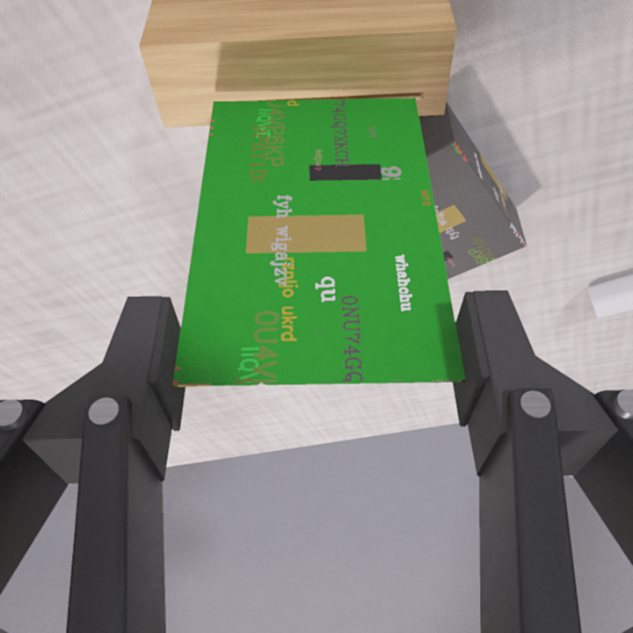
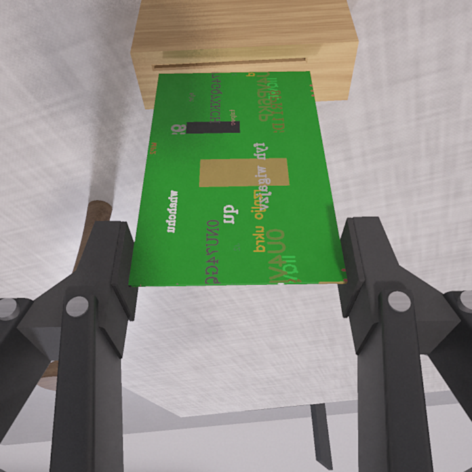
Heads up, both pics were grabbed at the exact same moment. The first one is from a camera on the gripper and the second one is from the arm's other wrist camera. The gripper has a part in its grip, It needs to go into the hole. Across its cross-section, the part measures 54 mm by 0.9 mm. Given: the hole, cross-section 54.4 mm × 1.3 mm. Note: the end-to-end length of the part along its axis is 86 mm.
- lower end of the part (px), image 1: (314, 100)
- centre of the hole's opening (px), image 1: (320, 100)
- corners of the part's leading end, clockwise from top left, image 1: (218, 100), (410, 97), (409, 100), (219, 103)
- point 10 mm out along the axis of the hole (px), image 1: (321, 124)
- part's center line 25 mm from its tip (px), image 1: (315, 163)
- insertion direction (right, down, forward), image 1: [-0.01, -0.82, 0.58]
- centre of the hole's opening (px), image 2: (229, 64)
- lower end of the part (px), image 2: (234, 72)
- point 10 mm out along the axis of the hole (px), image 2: (229, 81)
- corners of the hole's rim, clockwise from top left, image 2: (156, 66), (303, 58), (302, 62), (156, 69)
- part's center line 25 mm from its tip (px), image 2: (235, 119)
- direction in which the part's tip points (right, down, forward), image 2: [-0.01, -0.82, 0.57]
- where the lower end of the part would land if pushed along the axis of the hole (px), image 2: (234, 68)
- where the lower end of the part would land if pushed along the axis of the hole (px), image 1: (314, 94)

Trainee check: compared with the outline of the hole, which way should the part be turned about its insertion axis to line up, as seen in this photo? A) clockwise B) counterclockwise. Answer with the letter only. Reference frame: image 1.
B

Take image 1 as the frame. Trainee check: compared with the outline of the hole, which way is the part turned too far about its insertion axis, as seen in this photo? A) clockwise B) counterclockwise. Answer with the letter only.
A

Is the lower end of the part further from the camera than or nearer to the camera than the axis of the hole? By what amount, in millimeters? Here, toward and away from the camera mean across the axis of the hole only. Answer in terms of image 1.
1.9 mm nearer

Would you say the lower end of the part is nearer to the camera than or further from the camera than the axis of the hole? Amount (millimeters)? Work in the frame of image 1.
1.9 mm nearer

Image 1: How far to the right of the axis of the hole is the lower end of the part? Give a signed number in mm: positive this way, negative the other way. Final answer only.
-1.7

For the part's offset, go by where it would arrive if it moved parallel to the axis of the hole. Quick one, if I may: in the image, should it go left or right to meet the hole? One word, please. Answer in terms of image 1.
right

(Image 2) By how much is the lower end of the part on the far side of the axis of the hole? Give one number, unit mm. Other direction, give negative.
1.9

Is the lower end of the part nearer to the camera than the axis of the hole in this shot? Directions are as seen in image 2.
no
